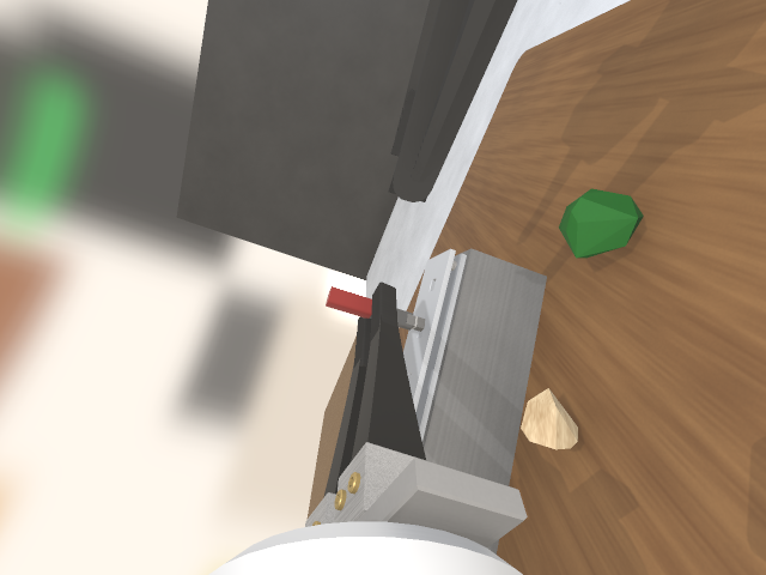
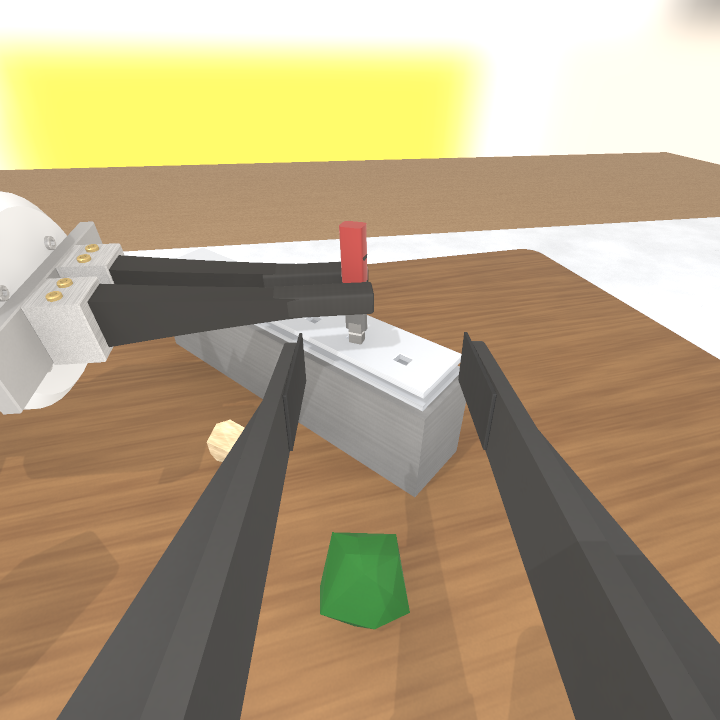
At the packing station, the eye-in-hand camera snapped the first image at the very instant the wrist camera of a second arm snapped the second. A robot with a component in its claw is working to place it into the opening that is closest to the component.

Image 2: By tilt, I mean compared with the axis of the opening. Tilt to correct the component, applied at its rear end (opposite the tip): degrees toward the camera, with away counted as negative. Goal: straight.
3°

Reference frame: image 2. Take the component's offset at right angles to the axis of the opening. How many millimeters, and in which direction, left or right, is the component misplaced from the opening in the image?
1 mm, right

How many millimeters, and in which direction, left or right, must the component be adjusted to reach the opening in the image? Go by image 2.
1 mm, left

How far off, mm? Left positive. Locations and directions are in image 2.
-1 mm

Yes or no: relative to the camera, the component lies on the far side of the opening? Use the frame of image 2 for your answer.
No

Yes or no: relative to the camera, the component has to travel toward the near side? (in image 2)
No

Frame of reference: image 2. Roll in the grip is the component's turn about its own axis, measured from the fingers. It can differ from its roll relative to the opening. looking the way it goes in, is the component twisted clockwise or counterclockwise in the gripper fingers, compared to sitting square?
clockwise

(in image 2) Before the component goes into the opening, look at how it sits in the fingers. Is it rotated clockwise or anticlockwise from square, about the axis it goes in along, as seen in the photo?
It's rotated clockwise from square.

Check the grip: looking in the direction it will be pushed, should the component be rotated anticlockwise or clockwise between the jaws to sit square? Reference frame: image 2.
It should be rotated anticlockwise between the jaws.
